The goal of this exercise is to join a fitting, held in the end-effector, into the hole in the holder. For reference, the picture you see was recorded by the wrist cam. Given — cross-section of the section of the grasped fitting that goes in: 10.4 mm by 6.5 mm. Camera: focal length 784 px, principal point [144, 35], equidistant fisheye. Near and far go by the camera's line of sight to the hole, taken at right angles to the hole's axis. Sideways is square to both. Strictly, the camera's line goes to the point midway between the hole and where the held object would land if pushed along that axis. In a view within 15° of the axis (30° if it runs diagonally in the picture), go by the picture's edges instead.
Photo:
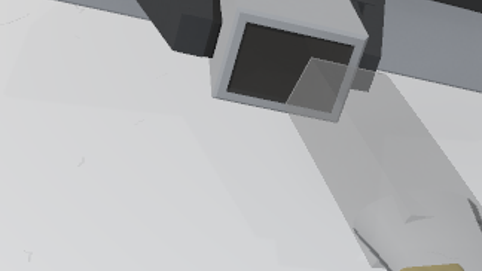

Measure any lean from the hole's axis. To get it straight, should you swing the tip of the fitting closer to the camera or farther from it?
farther
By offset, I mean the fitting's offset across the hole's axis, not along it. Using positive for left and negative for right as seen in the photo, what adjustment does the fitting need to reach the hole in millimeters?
+4 mm
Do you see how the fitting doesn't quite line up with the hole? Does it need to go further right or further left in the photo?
It needs to go further left.
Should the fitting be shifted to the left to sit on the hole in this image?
Yes
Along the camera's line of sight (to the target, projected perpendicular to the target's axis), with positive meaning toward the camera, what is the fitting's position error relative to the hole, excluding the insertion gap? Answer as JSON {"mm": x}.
{"mm": -2}
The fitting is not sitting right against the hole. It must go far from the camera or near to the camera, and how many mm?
Near to the camera, by 2 mm.
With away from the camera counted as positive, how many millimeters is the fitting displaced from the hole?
2 mm
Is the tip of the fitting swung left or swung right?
It's swung left.
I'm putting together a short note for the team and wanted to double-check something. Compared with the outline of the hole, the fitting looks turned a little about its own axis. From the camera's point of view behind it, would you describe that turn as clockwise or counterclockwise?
Clockwise
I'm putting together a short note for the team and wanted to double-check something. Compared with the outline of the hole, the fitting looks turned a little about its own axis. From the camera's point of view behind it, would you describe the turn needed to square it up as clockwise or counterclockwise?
Counterclockwise
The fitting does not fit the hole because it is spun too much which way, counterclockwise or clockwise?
clockwise
